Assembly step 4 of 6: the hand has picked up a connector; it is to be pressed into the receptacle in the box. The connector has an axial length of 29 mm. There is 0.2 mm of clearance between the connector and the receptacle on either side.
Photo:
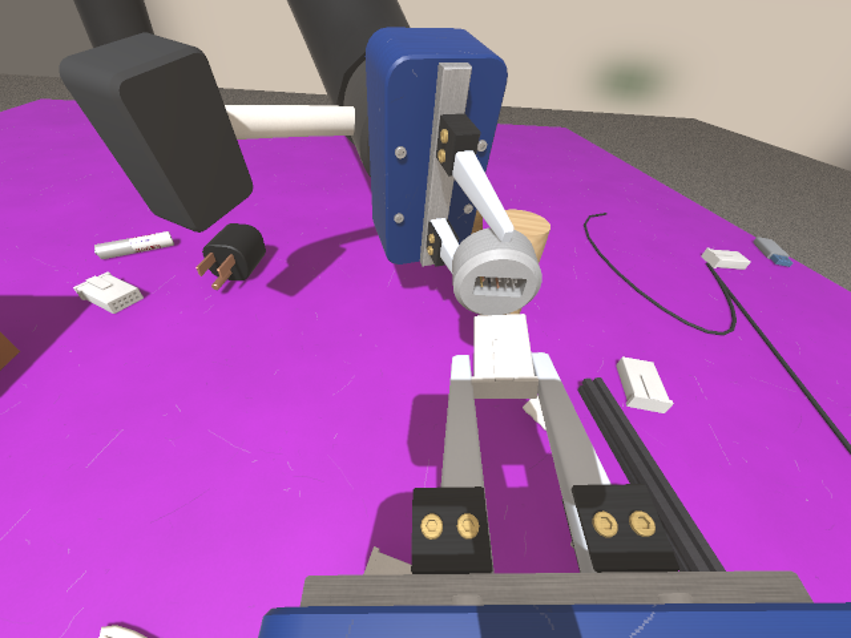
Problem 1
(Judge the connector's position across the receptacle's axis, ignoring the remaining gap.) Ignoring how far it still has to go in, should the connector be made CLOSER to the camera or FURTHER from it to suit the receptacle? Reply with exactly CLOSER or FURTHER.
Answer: CLOSER
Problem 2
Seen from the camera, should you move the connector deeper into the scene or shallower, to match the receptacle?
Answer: Shallower
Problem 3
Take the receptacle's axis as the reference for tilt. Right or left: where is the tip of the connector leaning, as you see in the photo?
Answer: right
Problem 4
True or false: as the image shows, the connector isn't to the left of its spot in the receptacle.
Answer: False
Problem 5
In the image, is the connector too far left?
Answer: Yes
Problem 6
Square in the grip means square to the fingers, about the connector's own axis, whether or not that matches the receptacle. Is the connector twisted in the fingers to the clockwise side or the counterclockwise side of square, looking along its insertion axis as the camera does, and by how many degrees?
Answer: the counterclockwise side, 7 degrees
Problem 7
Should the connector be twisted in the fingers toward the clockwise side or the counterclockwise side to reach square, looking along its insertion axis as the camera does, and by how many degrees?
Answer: the clockwise side, 7 degrees
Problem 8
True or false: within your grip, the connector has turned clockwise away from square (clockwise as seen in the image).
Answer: False
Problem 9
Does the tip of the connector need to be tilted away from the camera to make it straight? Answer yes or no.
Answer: no
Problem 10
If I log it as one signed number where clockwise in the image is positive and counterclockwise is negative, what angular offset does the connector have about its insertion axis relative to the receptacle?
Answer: -12°
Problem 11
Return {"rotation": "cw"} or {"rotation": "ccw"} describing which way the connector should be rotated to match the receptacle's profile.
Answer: {"rotation": "cw"}
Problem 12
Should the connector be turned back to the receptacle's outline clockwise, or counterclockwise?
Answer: clockwise
